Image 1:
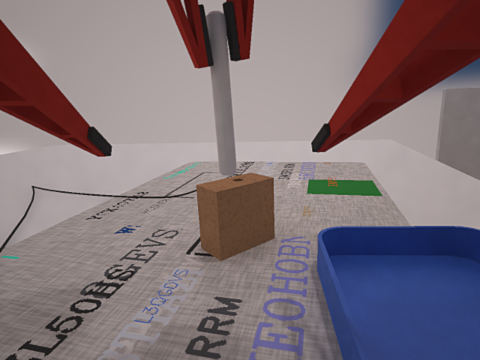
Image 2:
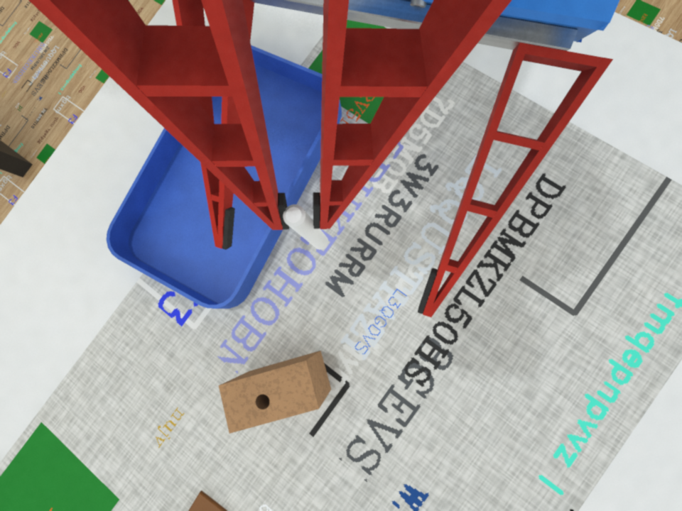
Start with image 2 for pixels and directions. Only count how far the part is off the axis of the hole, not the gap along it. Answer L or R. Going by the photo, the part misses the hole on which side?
R
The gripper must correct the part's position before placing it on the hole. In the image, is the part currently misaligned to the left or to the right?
To the right
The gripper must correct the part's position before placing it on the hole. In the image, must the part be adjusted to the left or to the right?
To the left
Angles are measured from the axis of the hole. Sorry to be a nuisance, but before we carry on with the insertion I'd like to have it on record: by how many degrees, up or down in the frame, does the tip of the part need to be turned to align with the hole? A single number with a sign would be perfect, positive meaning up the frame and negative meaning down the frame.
-1.8°
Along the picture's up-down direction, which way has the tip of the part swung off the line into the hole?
Upward
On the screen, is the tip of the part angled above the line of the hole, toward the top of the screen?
Yes
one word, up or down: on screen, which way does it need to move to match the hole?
down
